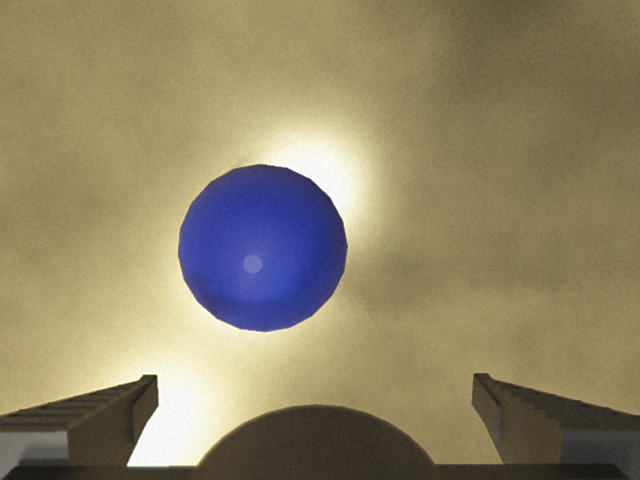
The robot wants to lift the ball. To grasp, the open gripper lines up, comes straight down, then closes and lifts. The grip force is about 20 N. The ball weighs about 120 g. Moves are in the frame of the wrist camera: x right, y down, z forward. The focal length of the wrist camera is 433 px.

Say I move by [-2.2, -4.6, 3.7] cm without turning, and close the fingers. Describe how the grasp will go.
It's held firmly, and lifts cleanly.

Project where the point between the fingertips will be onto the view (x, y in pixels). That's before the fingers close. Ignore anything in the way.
[264, 251]

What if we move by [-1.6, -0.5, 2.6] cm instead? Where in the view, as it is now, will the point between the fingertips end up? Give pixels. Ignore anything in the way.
[276, 355]

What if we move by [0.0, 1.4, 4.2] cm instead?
[316, 388]
